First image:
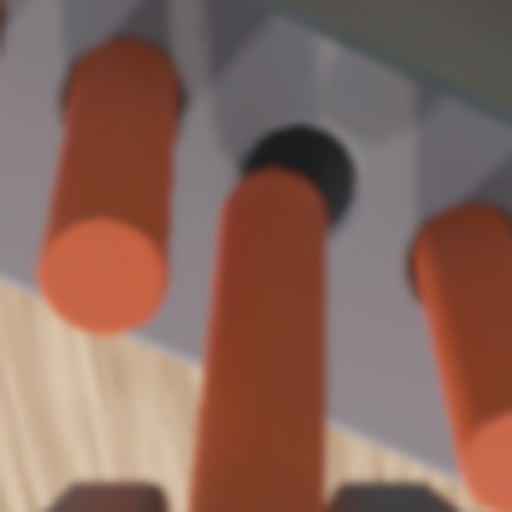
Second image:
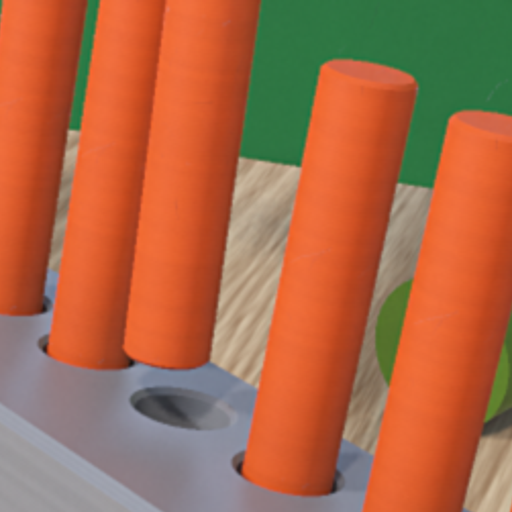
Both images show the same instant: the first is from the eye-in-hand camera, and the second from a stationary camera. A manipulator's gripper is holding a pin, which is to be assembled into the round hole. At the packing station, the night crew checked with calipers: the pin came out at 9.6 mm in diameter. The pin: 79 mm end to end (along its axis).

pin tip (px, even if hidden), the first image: (273, 220)
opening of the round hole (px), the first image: (299, 183)
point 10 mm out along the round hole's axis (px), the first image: (303, 221)
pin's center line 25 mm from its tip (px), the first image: (267, 330)
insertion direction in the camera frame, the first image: [0.00, -0.52, 0.85]
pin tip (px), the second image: (166, 356)
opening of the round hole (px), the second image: (183, 407)
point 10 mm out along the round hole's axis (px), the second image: (199, 323)
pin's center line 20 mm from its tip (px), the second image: (190, 178)
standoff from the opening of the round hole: 6 mm
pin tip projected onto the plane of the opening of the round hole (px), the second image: (158, 404)
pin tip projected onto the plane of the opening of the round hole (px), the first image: (271, 199)

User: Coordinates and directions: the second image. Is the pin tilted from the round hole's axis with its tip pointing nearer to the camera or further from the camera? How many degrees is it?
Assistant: 0.6° nearer

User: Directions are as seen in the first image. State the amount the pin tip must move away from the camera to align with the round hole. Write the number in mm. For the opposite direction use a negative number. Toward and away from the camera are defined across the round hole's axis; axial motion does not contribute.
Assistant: -1

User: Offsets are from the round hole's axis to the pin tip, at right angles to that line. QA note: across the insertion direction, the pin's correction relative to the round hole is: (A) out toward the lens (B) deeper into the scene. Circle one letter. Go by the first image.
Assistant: A
